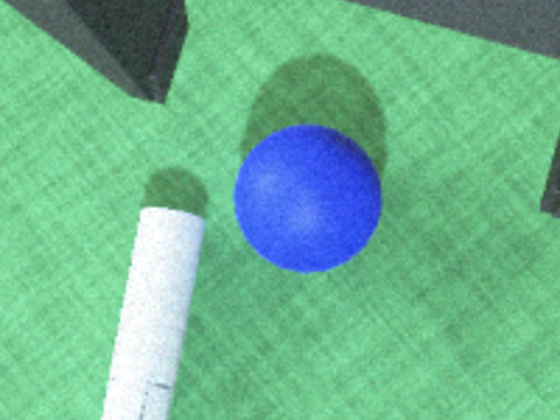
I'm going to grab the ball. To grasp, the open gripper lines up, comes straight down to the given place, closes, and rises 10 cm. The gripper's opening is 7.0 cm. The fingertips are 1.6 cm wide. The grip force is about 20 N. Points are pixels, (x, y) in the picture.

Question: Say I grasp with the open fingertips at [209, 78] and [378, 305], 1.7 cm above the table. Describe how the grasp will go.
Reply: It's held firmly, and lifts cleanly.
